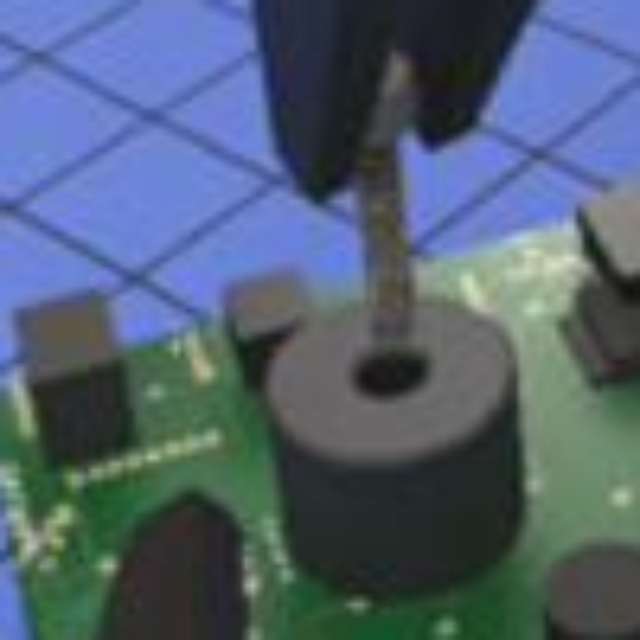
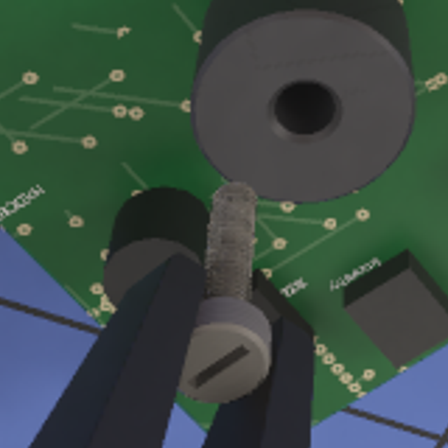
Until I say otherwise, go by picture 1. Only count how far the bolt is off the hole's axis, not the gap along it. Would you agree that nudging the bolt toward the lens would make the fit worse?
Yes

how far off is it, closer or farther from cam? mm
closer, 5.2 mm
